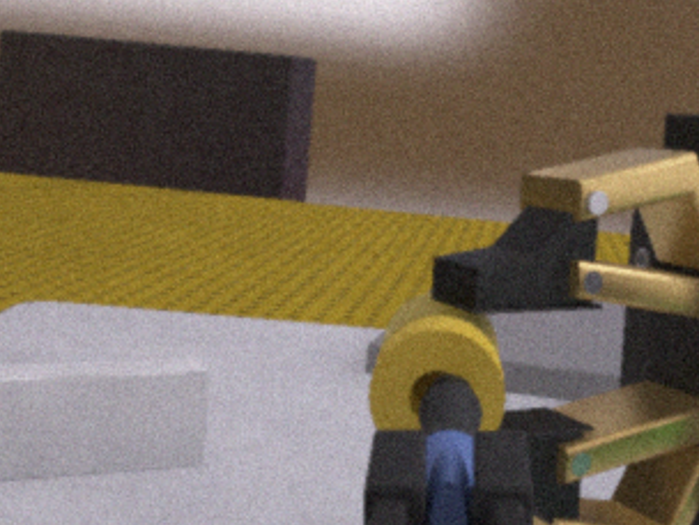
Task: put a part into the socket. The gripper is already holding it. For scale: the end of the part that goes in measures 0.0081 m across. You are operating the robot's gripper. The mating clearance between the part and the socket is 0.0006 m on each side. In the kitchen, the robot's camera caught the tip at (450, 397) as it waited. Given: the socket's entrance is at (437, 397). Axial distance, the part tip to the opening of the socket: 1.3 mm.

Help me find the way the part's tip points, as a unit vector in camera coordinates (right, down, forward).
[-0.01, -0.05, 1.00]

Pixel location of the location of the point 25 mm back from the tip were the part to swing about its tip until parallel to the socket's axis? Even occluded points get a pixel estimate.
(449, 444)

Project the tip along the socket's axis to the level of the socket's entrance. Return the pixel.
(450, 395)

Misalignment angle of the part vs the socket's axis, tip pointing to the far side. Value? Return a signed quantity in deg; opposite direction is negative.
1
